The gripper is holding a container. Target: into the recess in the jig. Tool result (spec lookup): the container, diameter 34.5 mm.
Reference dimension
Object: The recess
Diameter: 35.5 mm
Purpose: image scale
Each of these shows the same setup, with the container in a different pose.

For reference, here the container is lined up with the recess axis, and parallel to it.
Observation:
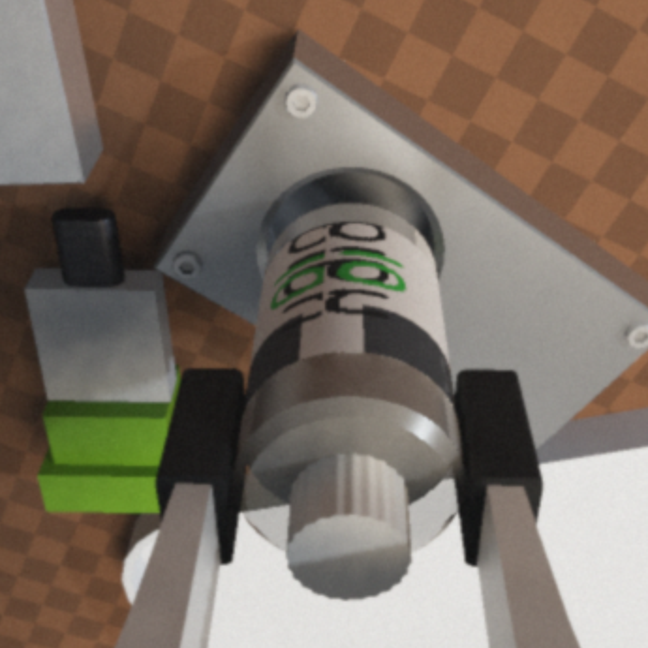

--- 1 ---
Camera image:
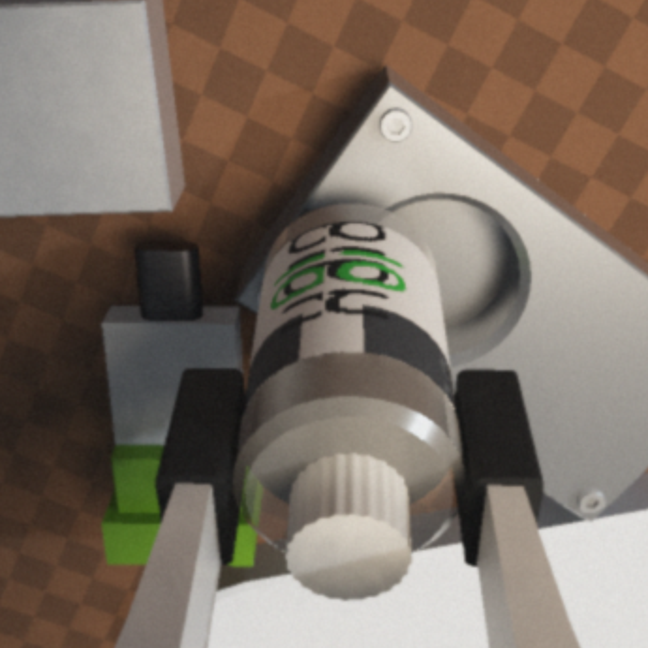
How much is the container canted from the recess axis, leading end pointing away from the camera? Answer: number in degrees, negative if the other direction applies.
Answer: -8

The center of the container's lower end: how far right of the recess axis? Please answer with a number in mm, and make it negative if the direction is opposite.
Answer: -17

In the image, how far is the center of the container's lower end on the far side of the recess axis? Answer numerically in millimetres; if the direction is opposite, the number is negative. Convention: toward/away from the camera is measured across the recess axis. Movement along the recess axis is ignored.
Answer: -6

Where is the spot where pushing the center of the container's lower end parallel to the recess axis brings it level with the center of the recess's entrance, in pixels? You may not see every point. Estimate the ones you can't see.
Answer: x=350, y=270

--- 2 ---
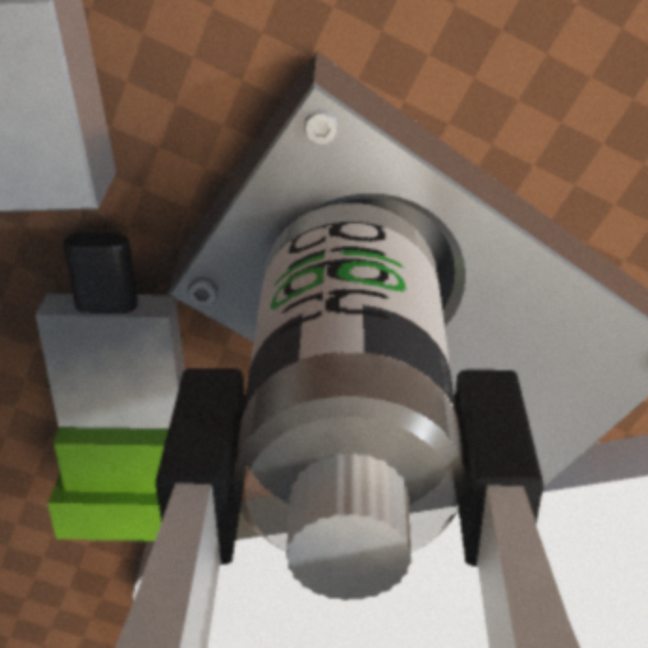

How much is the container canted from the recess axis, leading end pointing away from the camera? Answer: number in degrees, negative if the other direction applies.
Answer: 0

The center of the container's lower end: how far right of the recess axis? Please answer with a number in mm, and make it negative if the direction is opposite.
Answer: -4

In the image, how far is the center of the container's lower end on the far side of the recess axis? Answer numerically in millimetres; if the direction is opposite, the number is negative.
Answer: -2

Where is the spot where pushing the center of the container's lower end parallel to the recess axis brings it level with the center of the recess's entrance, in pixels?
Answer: x=350, y=272

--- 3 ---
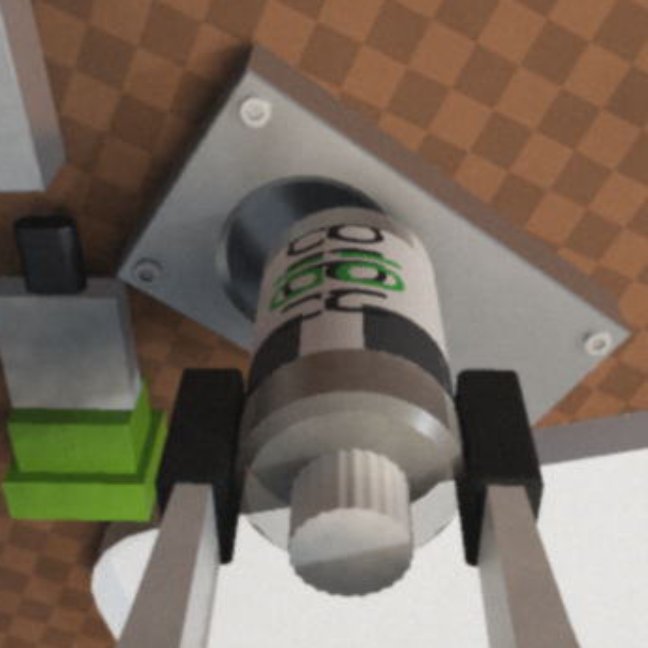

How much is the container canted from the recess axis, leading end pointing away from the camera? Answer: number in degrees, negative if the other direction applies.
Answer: 0

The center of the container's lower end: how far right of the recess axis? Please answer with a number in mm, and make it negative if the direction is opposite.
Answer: 8

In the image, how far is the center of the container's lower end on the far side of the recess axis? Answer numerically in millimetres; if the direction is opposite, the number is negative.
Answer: -2

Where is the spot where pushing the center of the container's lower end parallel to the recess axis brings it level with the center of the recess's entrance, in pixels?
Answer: x=348, y=258

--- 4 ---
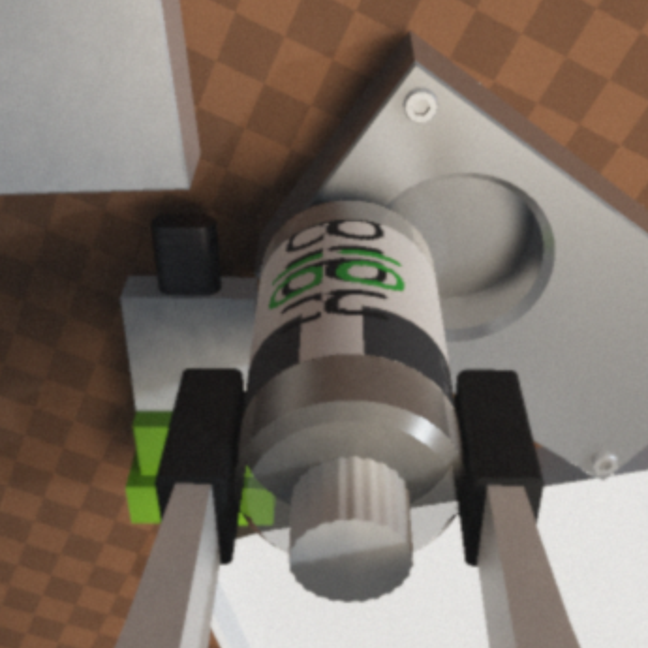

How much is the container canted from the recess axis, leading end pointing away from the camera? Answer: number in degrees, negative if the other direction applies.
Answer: -1

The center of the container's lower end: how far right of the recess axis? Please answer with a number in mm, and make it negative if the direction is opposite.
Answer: -22

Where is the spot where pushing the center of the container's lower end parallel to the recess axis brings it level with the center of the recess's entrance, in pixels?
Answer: x=347, y=264

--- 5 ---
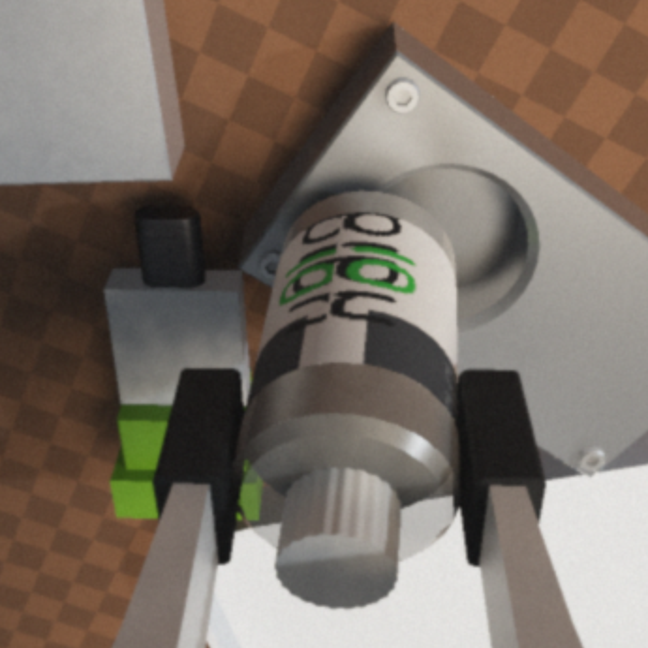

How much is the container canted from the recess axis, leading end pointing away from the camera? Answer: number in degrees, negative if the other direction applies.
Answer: -5

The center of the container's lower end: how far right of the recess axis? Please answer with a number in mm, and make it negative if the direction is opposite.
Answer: -15

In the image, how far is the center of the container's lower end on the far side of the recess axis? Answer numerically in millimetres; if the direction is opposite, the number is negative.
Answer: -3

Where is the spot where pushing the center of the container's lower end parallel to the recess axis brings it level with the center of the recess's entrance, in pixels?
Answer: x=367, y=251

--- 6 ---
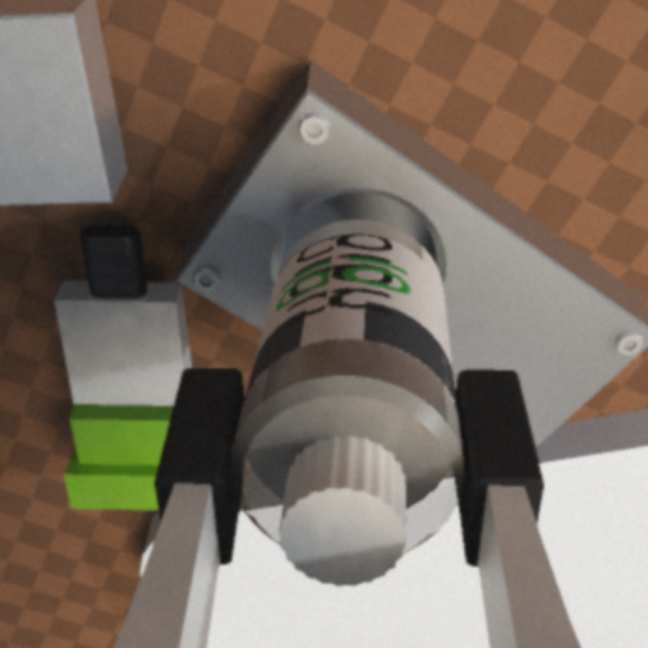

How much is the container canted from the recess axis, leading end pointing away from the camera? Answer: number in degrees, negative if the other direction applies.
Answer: 6

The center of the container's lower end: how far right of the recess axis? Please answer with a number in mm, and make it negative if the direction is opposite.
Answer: 0

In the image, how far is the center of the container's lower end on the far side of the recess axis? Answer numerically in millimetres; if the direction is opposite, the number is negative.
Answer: -5

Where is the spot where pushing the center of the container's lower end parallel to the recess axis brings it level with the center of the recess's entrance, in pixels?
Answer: x=358, y=249

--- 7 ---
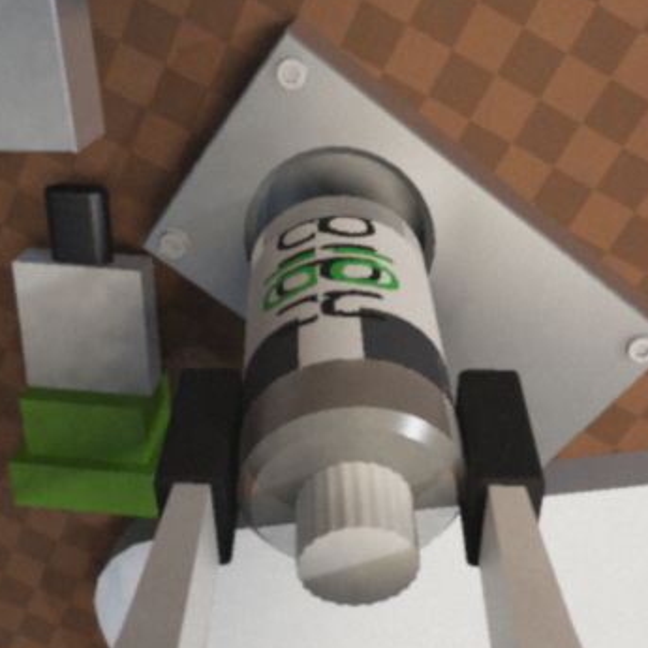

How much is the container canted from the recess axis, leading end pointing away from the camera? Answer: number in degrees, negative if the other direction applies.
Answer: -9

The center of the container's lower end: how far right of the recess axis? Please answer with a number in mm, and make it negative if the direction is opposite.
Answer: 1

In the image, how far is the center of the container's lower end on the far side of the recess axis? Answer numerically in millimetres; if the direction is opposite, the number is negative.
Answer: 3

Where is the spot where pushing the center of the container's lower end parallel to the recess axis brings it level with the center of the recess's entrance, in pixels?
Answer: x=339, y=256
